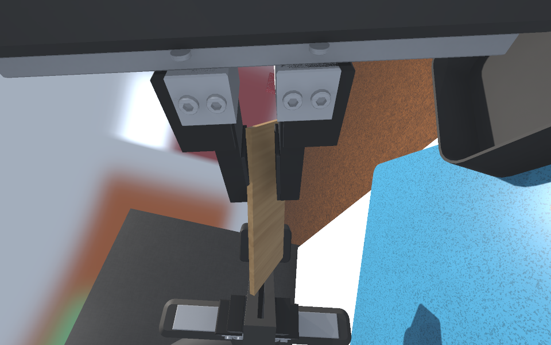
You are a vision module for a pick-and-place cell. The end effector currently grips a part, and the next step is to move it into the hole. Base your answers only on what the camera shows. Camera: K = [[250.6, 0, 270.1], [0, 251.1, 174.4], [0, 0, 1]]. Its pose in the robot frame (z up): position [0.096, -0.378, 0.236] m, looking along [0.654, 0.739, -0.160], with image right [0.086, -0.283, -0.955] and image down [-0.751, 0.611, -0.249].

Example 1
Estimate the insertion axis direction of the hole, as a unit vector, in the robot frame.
[-0.63, 0.75, -0.20]

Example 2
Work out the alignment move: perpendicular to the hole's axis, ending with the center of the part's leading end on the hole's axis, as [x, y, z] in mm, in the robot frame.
[-0.9, 0.0, 2.7]

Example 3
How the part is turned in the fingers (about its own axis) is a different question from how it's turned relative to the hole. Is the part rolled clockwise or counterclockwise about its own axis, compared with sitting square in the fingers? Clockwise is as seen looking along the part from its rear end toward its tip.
Clockwise

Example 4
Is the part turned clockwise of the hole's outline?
Yes.

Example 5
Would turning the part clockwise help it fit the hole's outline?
No.

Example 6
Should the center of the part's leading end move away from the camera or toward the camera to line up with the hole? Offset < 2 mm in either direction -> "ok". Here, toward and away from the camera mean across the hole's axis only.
ok

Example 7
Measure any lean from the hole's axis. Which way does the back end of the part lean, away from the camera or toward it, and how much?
Toward the camera, 11 degrees.

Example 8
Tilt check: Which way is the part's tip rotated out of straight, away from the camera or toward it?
The tip is rotated 11° away from the camera.

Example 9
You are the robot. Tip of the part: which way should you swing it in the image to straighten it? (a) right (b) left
b

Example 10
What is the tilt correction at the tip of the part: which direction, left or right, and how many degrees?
Left, 4°
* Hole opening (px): (261, 296)
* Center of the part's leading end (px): (267, 274)
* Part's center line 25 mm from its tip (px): (268, 237)
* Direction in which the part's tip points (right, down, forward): [-0.01, 0.93, 0.36]
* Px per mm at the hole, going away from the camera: 1.1
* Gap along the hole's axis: 1.36 cm
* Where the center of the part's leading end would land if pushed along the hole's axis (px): (266, 295)
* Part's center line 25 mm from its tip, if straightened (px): (271, 233)
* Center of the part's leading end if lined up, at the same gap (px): (263, 274)
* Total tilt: 11 deg
